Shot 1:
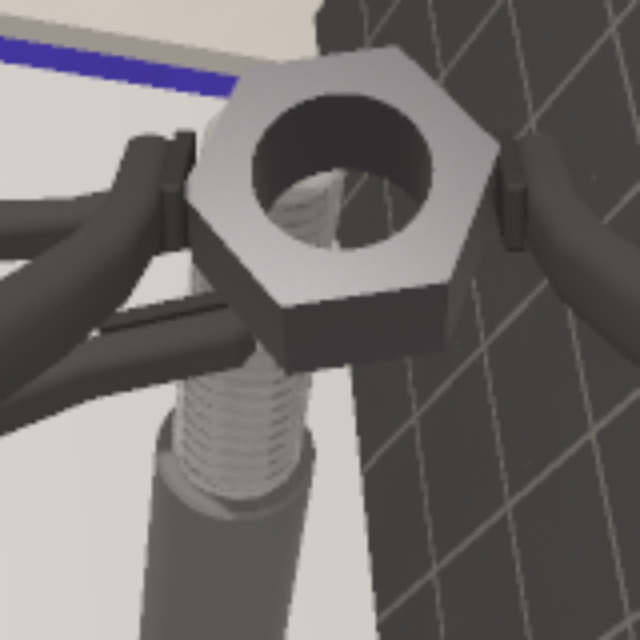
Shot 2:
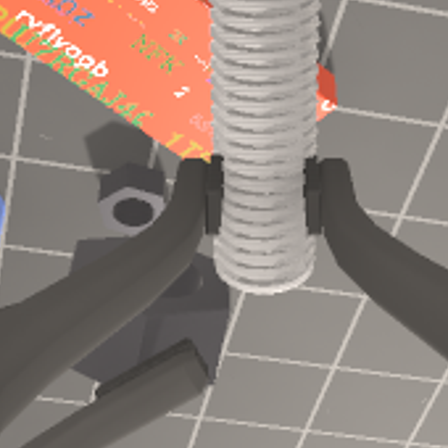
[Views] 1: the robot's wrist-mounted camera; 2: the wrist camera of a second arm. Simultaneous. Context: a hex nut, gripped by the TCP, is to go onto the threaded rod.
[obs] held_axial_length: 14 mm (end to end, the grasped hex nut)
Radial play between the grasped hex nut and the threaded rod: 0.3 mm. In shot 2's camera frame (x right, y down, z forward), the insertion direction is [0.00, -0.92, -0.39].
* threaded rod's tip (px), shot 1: (275, 143)
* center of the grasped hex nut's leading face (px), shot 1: (344, 243)
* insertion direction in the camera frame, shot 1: [-0.11, 0.81, 0.58]
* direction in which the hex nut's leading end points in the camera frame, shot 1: [0.03, 0.65, 0.76]
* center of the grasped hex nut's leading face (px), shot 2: (151, 272)
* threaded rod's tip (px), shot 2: (264, 265)
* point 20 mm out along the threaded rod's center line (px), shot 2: (264, 367)
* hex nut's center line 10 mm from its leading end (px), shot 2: (140, 328)
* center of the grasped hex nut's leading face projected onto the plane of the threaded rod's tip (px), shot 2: (150, 251)
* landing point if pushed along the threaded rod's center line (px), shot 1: (340, 271)
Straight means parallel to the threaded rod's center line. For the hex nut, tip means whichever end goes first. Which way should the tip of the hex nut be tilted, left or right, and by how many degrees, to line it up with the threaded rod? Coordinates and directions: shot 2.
Left, 12 degrees
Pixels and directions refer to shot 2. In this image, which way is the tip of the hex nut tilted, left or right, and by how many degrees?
Right, 12 degrees
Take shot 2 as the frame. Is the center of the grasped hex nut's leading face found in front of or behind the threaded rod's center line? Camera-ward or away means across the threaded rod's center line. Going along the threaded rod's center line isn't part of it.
behind
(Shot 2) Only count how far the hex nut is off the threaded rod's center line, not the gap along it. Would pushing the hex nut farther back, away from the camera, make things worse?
Yes
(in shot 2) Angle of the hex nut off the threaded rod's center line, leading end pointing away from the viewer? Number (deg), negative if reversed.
+9
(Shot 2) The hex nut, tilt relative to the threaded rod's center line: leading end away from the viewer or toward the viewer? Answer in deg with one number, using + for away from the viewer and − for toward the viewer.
+9
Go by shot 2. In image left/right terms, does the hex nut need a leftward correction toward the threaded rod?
No
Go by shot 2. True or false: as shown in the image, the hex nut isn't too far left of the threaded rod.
False
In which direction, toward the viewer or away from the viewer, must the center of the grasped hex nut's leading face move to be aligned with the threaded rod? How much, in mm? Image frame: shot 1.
16 mm away
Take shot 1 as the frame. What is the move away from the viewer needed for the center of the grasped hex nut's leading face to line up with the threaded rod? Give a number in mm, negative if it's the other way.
+16
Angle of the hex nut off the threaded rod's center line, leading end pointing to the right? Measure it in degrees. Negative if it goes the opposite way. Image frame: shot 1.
+6
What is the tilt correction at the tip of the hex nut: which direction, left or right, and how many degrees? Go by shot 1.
Left, 6°
